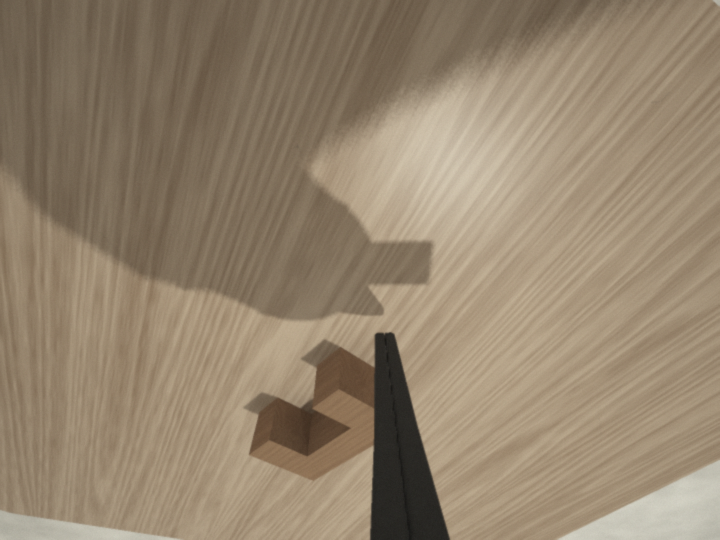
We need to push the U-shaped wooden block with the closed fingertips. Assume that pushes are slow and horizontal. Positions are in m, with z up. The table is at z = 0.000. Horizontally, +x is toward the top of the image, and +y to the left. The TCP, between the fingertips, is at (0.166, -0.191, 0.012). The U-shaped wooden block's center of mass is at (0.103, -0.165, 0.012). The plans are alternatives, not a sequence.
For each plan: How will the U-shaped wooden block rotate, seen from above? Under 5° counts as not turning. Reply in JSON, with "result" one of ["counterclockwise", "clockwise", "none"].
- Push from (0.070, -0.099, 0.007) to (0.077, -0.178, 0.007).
{"result": "counterclockwise"}
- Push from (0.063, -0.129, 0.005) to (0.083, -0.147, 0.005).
{"result": "none"}
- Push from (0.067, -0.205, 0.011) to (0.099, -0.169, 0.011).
{"result": "none"}
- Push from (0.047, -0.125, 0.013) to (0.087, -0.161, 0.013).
{"result": "counterclockwise"}
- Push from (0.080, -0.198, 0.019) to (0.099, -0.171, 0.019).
{"result": "none"}
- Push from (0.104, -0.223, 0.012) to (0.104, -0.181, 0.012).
{"result": "counterclockwise"}
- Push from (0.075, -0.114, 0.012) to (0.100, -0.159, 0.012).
{"result": "none"}
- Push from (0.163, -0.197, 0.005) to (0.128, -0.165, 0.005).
{"result": "counterclockwise"}
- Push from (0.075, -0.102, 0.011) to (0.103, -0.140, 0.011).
{"result": "clockwise"}
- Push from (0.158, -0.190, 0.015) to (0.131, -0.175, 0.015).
{"result": "none"}
